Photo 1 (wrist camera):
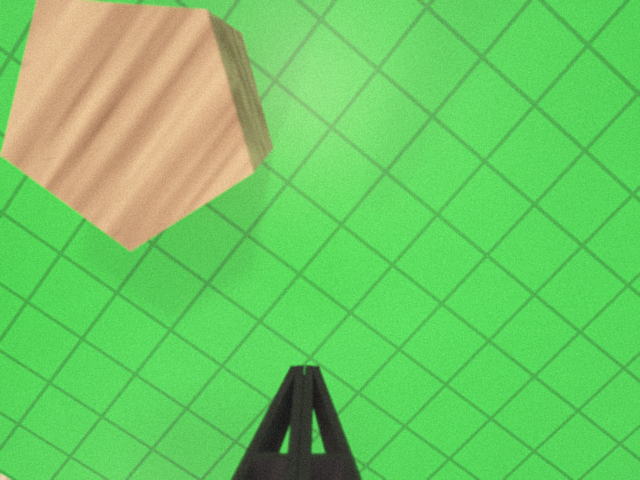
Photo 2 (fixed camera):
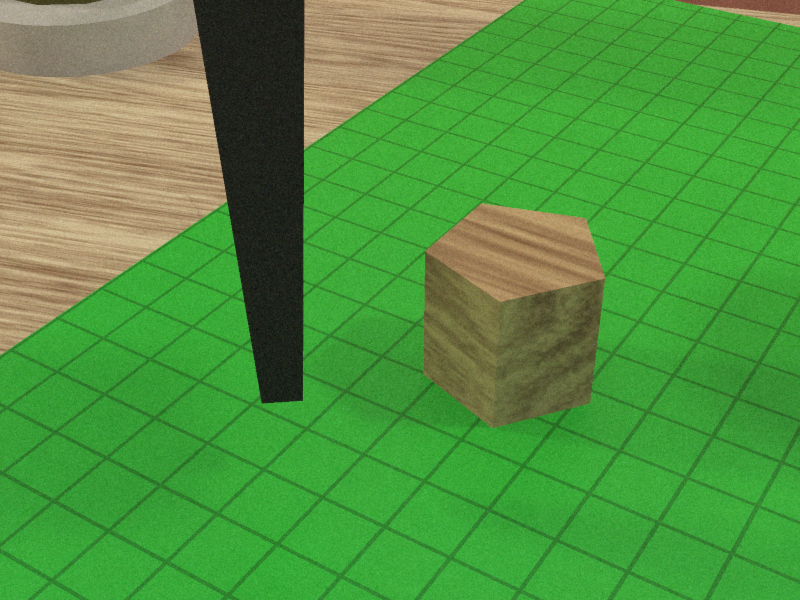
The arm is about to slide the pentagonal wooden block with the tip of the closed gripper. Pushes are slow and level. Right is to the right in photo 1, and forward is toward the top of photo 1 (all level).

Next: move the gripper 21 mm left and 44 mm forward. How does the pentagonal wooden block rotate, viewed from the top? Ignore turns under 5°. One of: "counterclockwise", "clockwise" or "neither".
neither
